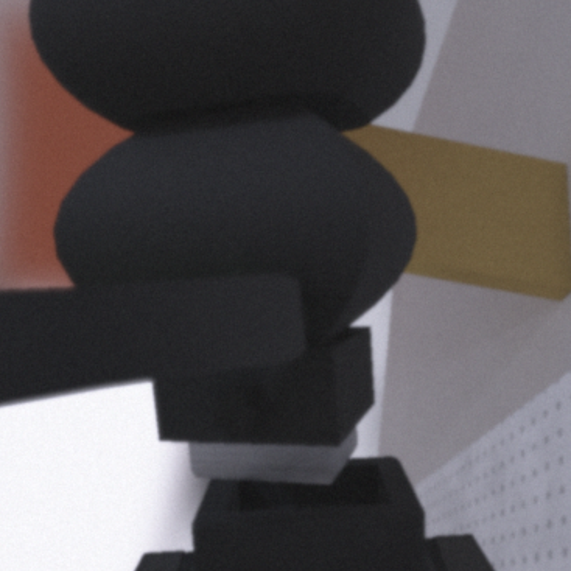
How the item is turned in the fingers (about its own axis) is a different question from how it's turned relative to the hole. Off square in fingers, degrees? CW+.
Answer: +26.0°
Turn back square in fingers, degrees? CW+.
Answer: -26.0°
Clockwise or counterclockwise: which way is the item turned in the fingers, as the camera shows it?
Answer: clockwise
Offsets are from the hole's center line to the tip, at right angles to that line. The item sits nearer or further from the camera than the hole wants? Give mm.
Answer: Nearer, 4 mm.
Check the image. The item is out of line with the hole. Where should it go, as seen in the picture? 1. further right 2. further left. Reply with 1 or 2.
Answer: 1
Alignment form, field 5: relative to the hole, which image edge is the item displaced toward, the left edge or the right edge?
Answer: Left edge
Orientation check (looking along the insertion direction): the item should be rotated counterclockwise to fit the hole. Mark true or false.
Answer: True
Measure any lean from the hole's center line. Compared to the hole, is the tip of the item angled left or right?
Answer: Right.
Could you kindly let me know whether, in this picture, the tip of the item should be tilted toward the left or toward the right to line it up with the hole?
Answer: The tip should be tilted toward the left.
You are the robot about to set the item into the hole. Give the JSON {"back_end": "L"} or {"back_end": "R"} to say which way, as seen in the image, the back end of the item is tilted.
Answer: {"back_end": "L"}
